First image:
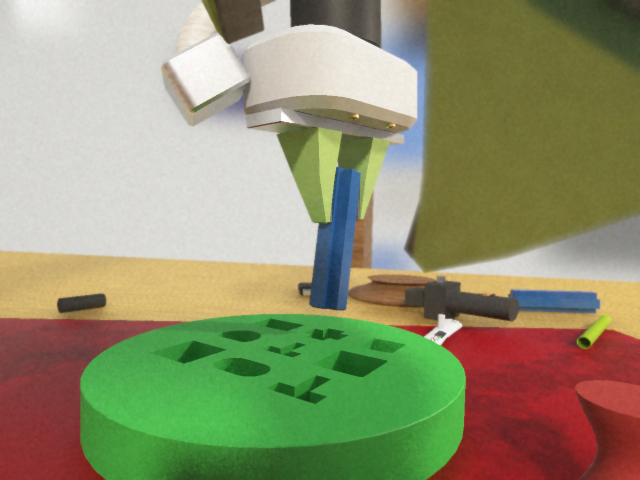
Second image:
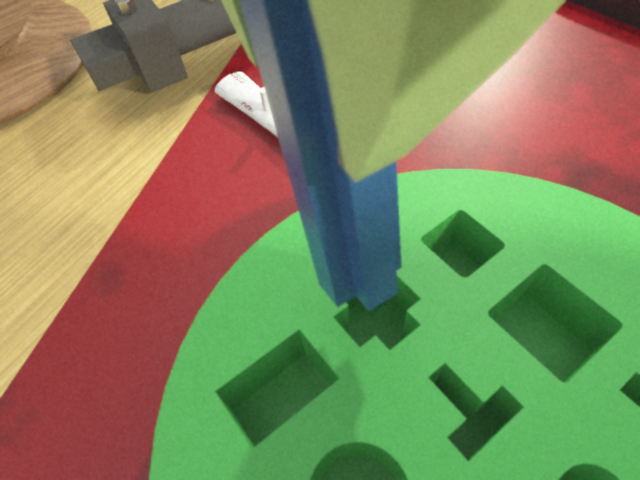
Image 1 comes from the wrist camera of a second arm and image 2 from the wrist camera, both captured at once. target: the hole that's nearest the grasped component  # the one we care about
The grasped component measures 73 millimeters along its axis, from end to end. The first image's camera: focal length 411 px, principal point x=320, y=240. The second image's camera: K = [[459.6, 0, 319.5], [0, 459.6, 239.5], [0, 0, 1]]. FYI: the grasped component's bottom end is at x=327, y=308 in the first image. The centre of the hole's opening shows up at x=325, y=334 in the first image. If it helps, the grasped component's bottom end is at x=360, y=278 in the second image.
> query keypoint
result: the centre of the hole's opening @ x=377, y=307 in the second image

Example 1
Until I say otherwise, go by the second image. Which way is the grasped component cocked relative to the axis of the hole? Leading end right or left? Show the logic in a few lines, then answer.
Leading end at x=360, y=278
30 mm back along its center line: x=345, y=184
If it were straight, that would be at x=362, y=198
The difference has a component of 18.3 px left
At about 5.35 px/mm, that's 18.3 / 5.35 = 3.4 mm
Its rear end leans asin(3.4 / 30) = 7° that way, so its leading end points right
Final answer: Right

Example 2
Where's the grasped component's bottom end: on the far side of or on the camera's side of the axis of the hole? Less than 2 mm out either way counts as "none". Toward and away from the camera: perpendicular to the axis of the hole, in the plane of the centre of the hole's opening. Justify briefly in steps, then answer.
The second image: leading end at x=360, y=278, hole at x=377, y=307
The first image: leading end at x=327, y=308, hole at x=325, y=334
Let g be the gap along the axis, d the offset away from the second image's camera, and s the offset to the right in the second image
s ≈ -4.5 mm
In the second image it looks 6.5 mm out along the axis: 0.44 g + 0.9 d + 0.04 s = 6.5
In the first image it looks 13.1 mm out along the axis: 0.96 g + 0.06 d - 0.26 s = 13.1
Solving: g = 12.3 mm, d = 1.4 mm
Final answer: none

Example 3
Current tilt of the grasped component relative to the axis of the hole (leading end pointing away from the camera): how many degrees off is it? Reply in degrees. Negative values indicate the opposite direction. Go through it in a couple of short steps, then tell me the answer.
Leading end at x=360, y=278
30 mm back along its center line: x=345, y=184
If it were straight, that would be at x=362, y=198
The difference has a component of 14.8 px away from the camera
At about 4.12 px/mm, that's 14.8 / 4.12 = 3.6 mm
Its rear end leans asin(3.6 / 30) = 7° that way, so its leading end points towards the camera
Final answer: -7

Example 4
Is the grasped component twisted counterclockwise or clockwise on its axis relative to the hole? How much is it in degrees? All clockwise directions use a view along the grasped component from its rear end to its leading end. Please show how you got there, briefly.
Across its leading end, its midline runs from x=331, y=296 to x=388, y=261
Matched to the hole, that would run from x=333, y=298 to x=386, y=259
So it's rolled about 5° clockwise
Final answer: 5° clockwise
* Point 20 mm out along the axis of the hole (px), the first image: x=326, y=295
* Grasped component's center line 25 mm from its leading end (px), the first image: x=332, y=260
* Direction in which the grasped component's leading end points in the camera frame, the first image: [-0.11, 0.99, -0.10]
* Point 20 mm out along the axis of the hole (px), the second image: x=381, y=268
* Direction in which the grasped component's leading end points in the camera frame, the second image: [0.16, 0.66, 0.74]
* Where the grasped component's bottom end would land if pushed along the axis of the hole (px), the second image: x=360, y=301
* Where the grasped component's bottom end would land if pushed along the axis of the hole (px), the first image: x=326, y=331
